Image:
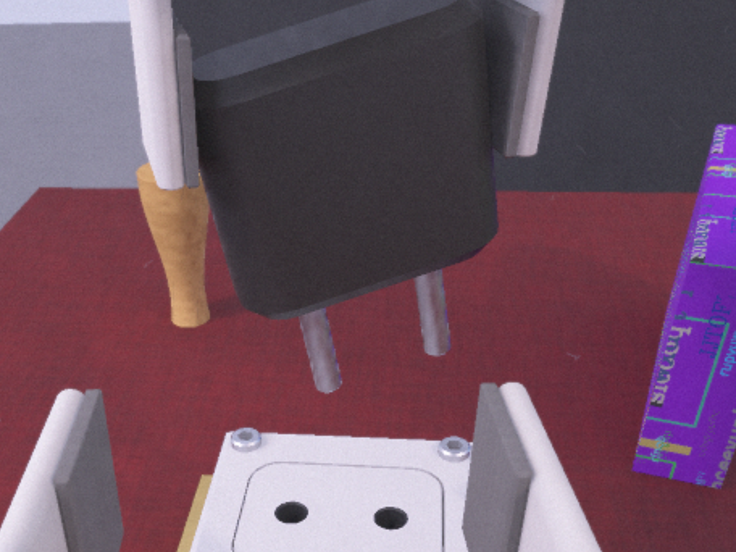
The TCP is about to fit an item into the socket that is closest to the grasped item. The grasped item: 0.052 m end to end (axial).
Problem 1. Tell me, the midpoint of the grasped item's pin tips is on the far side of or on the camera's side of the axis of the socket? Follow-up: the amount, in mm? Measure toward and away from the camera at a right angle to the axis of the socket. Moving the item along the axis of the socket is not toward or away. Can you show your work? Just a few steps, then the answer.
Bottom at (383, 368), socket at (340, 515)
Gap along the axis ≈ 32.9 mm
Pushed straight in, it lands at (378, 516)
Its miss has a component of 0.2 px towards the camera
Scale that way ≈ 3.5 px/mm
Offset = 0.2 / 3.5 = 0.1 mm
Answer: Camera's side, 0.1 mm

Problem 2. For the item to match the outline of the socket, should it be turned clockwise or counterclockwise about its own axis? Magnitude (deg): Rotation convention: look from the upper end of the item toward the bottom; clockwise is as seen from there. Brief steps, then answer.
Across its bottom, its midline runs from (317, 390) to (449, 346)
Matched to the socket, that would run from (315, 376) to (454, 360)
So it's rolled about 21° counterclockwise
Answer: Clockwise, 21°

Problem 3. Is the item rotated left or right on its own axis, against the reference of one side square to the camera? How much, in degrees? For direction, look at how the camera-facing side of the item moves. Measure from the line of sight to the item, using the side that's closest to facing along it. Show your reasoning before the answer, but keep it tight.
Across its bottom, its midline runs from (317, 390) to (449, 346)
Square to the camera, that would run from (315, 382) to (454, 354)
So it's rolled about 13° right
Answer: Right, 13°

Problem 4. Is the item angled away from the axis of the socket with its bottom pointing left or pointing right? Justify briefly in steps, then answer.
Bottom at (383, 368)
50 mm back along its center line: (324, 46)
If it were straight, that would be at (395, 34)
The difference has a component of 71.1 px left
At about 7.83 px/mm, that's 71.1 / 7.83 = 9.1 mm
Its upper end leans asin(9.1 / 50) = 10° that way, so its bottom points right
Answer: Right

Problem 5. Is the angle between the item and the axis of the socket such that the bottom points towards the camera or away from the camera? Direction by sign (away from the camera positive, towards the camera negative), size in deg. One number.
1
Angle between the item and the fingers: 13°
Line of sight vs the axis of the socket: 48°
